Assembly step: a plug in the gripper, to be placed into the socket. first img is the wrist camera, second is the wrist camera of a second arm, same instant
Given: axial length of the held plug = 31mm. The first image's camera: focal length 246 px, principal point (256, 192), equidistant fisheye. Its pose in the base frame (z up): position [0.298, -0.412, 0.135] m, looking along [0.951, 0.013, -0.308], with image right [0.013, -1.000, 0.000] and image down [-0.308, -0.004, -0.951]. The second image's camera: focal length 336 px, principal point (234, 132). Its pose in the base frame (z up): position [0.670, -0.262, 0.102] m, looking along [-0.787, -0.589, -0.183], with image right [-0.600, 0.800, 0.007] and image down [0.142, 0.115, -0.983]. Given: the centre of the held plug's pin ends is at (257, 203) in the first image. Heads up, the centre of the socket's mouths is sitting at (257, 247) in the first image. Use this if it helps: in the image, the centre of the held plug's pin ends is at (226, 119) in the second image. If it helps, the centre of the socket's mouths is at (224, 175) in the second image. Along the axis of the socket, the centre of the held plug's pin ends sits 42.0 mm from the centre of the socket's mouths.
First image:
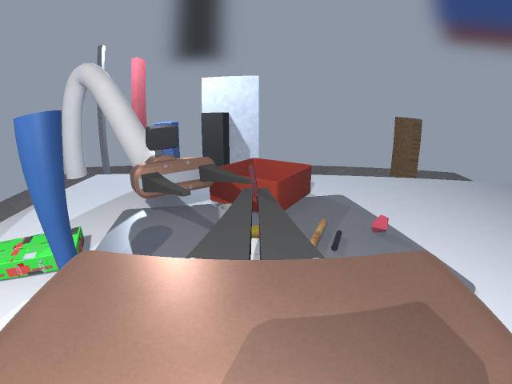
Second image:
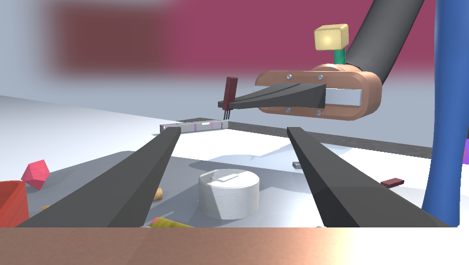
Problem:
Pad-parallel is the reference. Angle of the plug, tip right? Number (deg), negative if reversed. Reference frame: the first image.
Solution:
10
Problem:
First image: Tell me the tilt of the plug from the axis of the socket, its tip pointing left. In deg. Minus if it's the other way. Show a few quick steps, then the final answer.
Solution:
Tip at (257, 203)
30 mm back along its center line: (251, 166)
If it were straight, that would be at (258, 165)
The difference has a component of 6.8 px left
At about 1.33 px/mm, that's 6.8 / 1.33 = 5.1 mm
Its top leans asin(5.1 / 30) = 10° that way, so its tip points right
So: -10
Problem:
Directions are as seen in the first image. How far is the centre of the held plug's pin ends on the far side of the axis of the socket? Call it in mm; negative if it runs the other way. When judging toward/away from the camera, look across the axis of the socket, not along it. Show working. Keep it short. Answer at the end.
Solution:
The first image: tip at (257, 203), socket at (257, 247)
The second image: tip at (226, 119), socket at (224, 175)
Let g be the gap along the axis, d the offset away from the first image's camera, and s the offset to the right in the first image
s ≈ 0.3 mm
In the first image it looks 34.7 mm out along the axis: 0.86 g + 0.51 d = 34.7
In the second image it looks 40.6 mm out along the axis: 0.95 g - 0.24 d + 0.19 s = 40.6
Solving: g = 42.0 mm, d = -2.8 mm
So: -2.8
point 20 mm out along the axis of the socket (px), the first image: (257, 226)
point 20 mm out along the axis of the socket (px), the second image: (224, 149)
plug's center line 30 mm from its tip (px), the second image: (232, 78)
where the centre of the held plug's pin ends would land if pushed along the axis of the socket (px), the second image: (226, 174)
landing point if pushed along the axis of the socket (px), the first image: (257, 249)
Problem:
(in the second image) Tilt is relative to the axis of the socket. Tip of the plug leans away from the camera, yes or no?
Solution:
Yes
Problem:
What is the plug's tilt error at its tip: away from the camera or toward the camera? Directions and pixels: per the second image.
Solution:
The tip is off by 6° away from the camera.
